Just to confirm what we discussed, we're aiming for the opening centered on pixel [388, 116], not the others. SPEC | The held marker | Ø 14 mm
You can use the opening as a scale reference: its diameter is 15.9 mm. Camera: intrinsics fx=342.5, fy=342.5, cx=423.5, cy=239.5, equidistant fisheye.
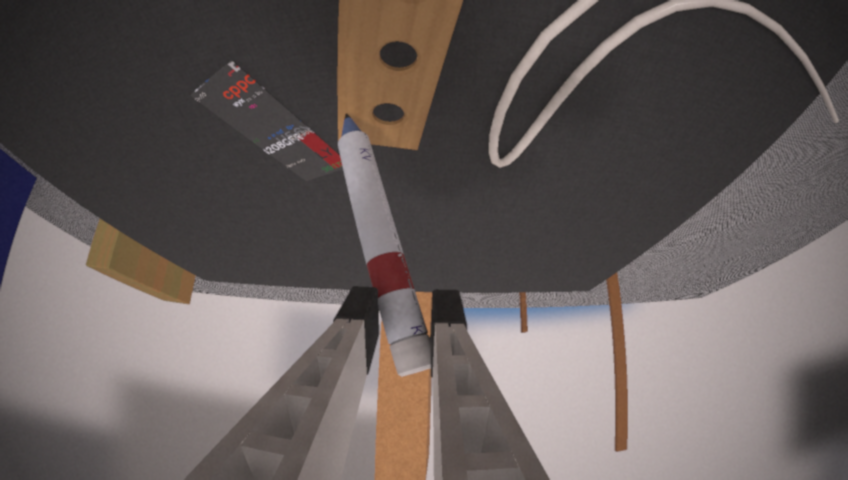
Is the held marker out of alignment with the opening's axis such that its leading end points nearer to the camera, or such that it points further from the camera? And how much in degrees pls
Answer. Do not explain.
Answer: further, 5.1°
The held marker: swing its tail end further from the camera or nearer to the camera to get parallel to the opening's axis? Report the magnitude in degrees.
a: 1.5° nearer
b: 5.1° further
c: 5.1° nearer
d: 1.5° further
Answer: b
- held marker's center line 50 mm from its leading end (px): (368, 199)
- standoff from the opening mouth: 3 mm
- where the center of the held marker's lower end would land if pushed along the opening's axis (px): (347, 110)
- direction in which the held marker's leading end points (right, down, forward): [-0.30, -0.88, 0.37]
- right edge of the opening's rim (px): (404, 119)
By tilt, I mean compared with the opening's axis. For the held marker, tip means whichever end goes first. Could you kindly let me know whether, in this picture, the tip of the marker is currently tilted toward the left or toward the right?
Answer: The tip is tilted toward the left.
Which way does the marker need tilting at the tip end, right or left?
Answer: Right
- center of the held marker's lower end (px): (346, 114)
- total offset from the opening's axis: 20 mm
